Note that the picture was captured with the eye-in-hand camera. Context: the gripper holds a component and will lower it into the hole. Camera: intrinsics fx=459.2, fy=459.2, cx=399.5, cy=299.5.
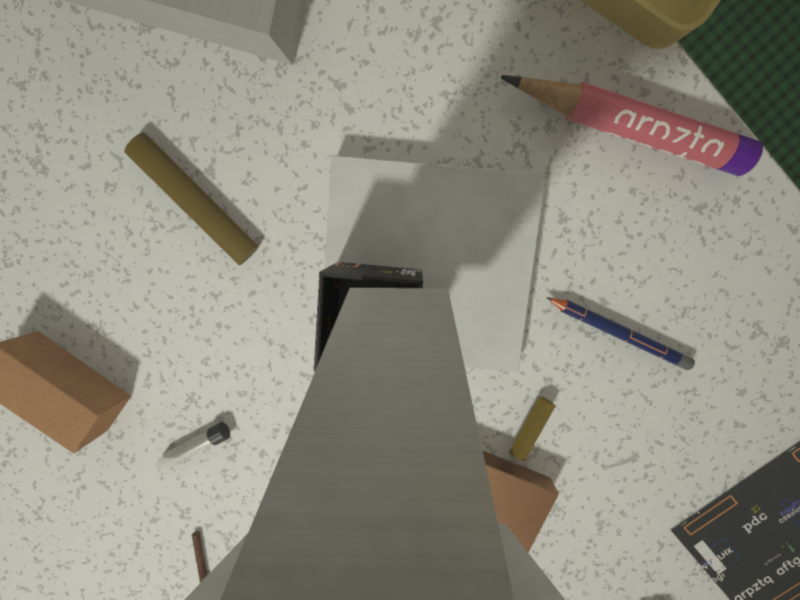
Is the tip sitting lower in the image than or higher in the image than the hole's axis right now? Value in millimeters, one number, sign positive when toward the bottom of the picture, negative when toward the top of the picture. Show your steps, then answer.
Tip at (399, 333), hole at (367, 327)
Gap along the axis ≈ 5.7 mm
Pushed straight in, it lands at (399, 330)
Its miss has a component of 2.6 px toward the bottom of the picture
Scale that way ≈ 2.21 px/mm
Offset = 2.6 / 2.21 = 1.2 mm
Final answer: 1.2
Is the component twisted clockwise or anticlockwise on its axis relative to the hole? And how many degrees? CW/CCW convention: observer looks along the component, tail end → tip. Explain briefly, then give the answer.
Across its tip, its midline runs from (351, 332) to (446, 333)
Matched to the hole, that would run from (351, 328) to (446, 337)
So it's rolled about 5° anticlockwise
Final answer: 5° anticlockwise
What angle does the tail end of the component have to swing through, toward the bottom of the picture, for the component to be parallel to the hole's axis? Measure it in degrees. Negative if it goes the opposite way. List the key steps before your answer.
Tip at (399, 333)
50 mm back along its center line: (394, 396)
If it were straight, that would be at (393, 370)
The difference has a component of 26.2 px toward the bottom of the picture
At about 2.94 px/mm, that's 26.2 / 2.94 = 8.9 mm
Its tail end leans asin(8.9 / 50) = 10° that way, so its tip points toward the top of the picture
Final answer: -10
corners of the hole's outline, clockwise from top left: (323, 276), (418, 285), (409, 375), (318, 367)
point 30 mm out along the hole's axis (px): (358, 345)
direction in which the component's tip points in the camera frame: [0.03, -0.34, 0.94]
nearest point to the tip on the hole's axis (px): (365, 330)
